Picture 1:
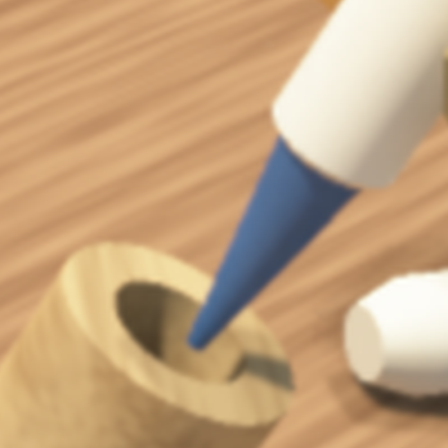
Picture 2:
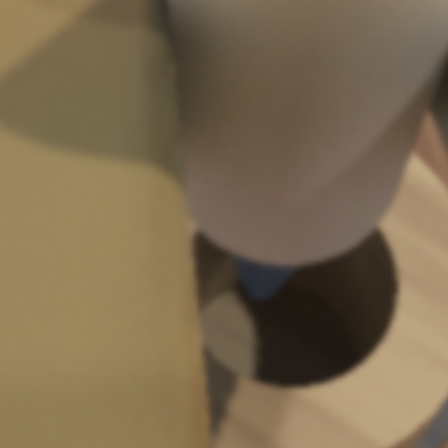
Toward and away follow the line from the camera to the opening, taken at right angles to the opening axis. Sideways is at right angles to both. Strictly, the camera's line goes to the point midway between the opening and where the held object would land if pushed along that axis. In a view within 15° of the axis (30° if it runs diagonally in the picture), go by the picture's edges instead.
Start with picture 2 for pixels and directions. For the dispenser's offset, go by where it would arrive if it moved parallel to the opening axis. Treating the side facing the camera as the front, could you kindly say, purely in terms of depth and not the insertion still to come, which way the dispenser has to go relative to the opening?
Toward the back

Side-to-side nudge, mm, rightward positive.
2 mm

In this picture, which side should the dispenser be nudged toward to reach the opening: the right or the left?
It should be nudged toward the right.

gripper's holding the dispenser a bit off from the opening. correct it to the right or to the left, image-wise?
to the right
